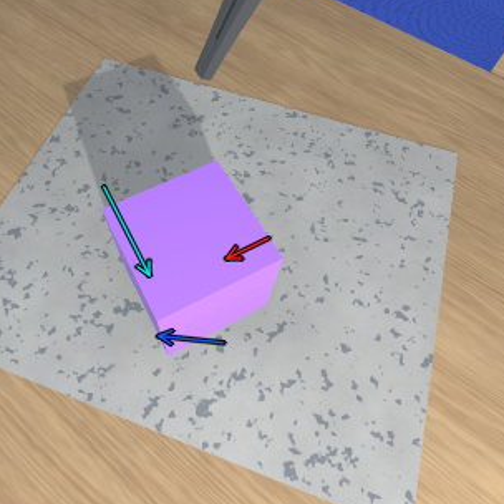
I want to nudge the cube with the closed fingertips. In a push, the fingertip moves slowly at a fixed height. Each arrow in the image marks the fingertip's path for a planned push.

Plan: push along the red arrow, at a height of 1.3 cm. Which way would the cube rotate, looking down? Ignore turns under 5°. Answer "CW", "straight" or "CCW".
straight
